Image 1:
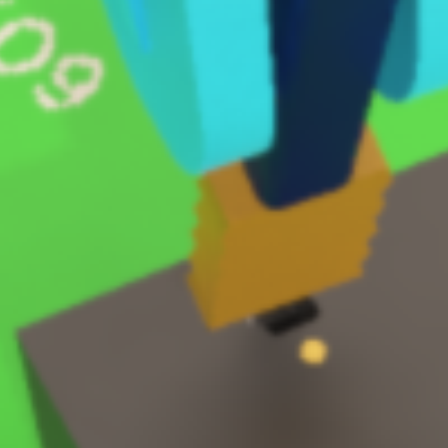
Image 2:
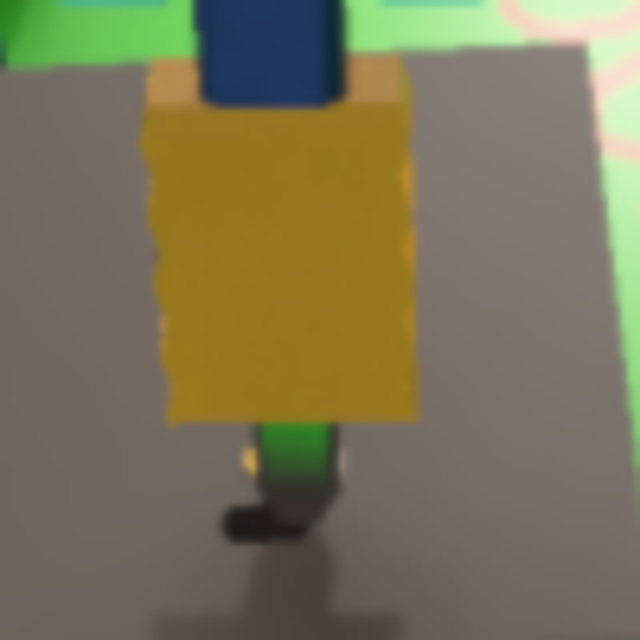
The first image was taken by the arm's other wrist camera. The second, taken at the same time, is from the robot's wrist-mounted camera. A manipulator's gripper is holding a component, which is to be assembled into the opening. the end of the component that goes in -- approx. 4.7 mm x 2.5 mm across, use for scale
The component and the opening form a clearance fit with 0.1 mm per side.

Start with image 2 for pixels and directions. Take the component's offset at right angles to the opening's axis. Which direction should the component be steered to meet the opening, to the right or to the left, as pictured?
It should be steered to the left.
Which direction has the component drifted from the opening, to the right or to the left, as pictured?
It has drifted to the right.
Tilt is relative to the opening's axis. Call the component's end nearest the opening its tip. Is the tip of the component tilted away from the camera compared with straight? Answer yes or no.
no
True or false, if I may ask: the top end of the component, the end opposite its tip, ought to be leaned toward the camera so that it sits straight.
True
